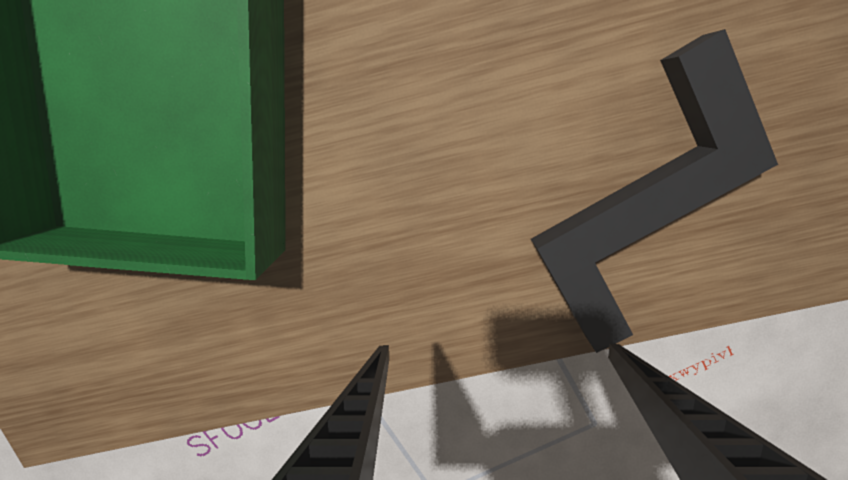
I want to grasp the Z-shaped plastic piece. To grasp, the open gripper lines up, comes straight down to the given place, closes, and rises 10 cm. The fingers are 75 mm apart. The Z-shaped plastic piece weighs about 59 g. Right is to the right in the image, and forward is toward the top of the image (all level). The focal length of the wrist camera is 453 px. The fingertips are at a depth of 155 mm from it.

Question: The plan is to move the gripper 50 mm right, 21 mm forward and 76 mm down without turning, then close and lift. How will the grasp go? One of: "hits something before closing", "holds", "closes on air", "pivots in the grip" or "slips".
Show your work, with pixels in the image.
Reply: Open fingertips: (504, 233) and (659, 231)
Their height above the table: 6 mm
Way in: clear.
The fingers overlap it by 10 mm from their tips.
Width at the pads: 44 mm
Once gripped, the pads press on it about 20° from head-on.
Weight: about 59 g
Center of mass: (646, 204), 28 mm horizontally from the middle of where it's gripped
The pads can hold that.
Answer: holds

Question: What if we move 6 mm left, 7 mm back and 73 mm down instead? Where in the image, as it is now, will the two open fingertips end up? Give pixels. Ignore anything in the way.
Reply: (390, 289) and (540, 288)

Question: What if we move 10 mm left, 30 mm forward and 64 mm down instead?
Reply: (378, 222) and (542, 220)

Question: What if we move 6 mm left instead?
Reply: (371, 351) and (591, 350)

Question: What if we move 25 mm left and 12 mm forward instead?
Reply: (314, 319) and (538, 317)

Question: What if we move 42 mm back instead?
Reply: (391, 453) and (595, 453)

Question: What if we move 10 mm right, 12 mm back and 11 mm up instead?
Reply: (416, 401) and (647, 400)

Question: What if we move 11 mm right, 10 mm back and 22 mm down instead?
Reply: (423, 345) and (613, 344)
